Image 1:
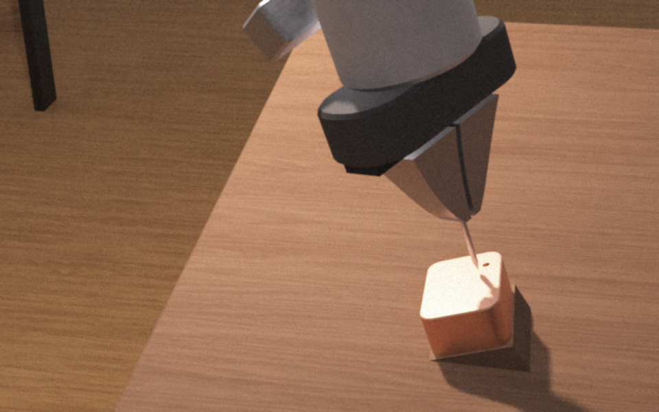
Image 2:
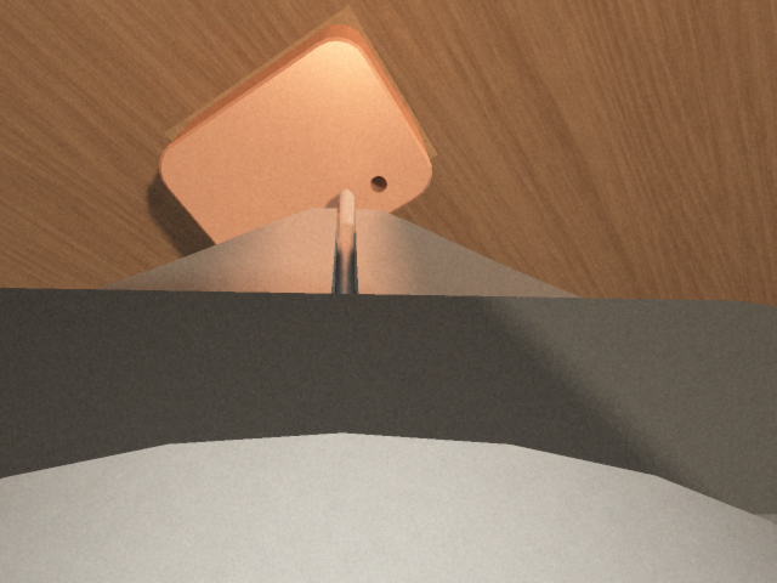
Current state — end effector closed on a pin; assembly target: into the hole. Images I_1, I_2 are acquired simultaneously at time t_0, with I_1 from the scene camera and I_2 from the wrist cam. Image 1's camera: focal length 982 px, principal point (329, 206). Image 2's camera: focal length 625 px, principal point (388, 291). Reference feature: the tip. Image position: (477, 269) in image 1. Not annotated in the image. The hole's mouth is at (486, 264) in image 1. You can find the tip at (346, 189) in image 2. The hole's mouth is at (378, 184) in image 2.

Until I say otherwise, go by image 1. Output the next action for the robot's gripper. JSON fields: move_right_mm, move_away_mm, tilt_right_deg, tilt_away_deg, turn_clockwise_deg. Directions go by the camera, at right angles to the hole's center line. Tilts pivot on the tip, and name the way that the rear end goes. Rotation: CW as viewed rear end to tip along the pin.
{"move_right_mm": 4.7, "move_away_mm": 5.6, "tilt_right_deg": 0, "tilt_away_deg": 0, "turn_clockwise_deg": 0}
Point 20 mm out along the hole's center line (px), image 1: (475, 232)
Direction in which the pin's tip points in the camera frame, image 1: [0.32, 0.86, 0.40]
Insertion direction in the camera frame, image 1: [0.32, 0.86, 0.40]
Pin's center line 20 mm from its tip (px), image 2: (346, 224)
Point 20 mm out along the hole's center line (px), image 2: (382, 217)
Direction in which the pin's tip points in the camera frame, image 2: [-0.05, -0.49, 0.87]
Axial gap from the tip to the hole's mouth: 2.0 mm
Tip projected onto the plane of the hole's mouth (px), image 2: (346, 186)
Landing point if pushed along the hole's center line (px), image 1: (478, 272)
